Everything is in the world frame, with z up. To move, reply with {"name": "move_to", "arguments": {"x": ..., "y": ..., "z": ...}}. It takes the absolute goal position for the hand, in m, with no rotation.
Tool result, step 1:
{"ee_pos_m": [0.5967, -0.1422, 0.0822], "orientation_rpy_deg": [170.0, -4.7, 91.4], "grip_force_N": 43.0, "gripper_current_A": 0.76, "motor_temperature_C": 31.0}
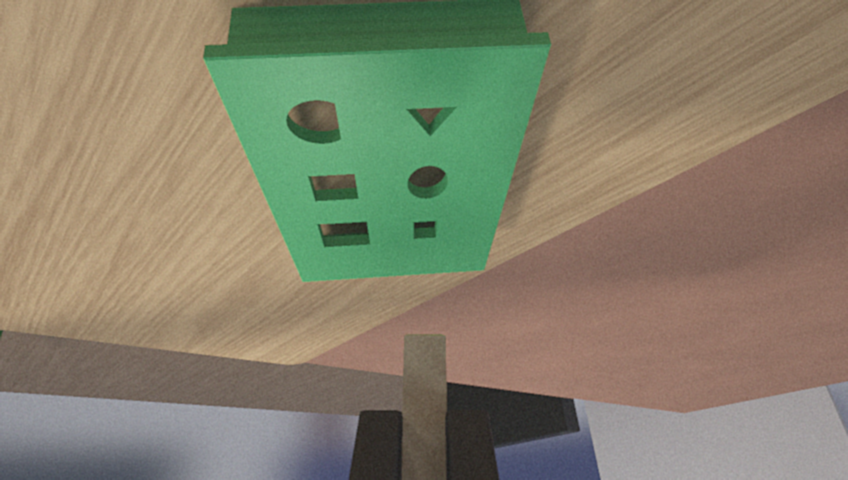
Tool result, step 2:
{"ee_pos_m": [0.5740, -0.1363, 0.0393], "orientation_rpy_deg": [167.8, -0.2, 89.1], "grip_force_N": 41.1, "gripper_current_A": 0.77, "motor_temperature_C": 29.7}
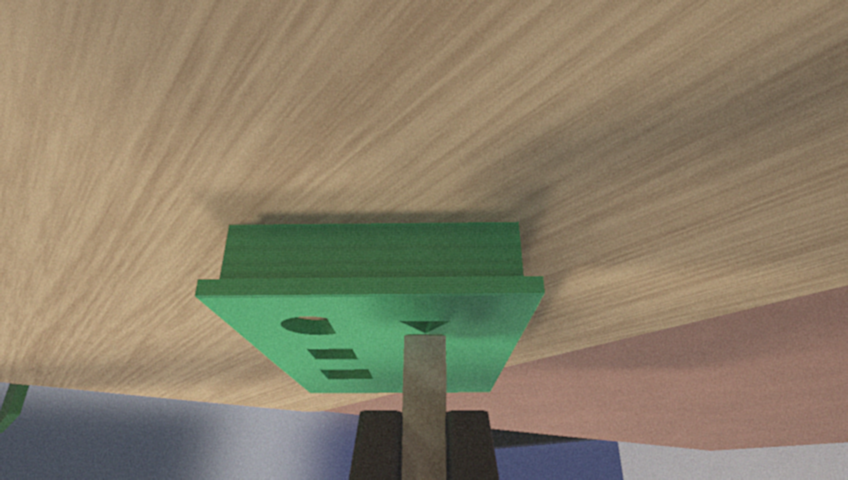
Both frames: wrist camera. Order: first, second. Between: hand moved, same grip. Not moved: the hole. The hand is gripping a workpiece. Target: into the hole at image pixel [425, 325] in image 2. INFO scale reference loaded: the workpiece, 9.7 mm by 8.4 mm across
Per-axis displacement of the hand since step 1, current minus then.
[-0.0227, 0.0059, -0.0429]
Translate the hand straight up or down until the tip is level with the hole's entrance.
{"name": "move_to", "arguments": {"x": 0.5740, "y": -0.1363, "z": 0.0375}}
